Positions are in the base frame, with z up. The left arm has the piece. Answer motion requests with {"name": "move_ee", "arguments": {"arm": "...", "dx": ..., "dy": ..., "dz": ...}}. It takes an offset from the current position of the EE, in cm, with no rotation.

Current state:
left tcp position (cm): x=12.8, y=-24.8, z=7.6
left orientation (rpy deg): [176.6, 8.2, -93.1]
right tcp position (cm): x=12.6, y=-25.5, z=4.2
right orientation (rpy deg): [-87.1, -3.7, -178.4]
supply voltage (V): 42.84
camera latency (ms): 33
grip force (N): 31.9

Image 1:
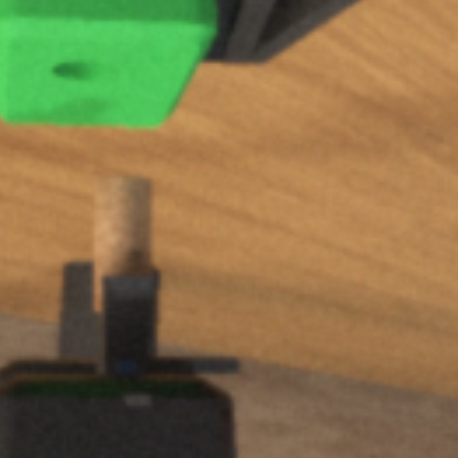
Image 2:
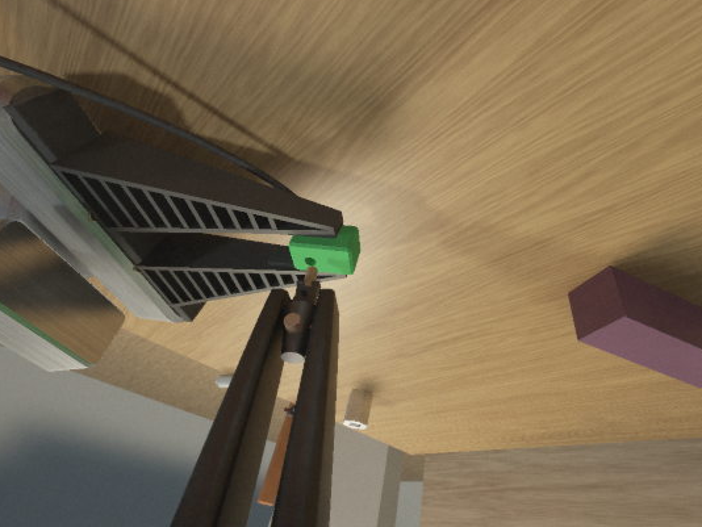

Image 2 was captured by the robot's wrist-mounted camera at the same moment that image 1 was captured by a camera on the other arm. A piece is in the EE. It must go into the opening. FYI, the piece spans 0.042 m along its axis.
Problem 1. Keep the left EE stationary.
{"name": "move_ee", "arguments": {"arm": "left", "dx": 0.0, "dy": 0.0, "dz": 0.0}}
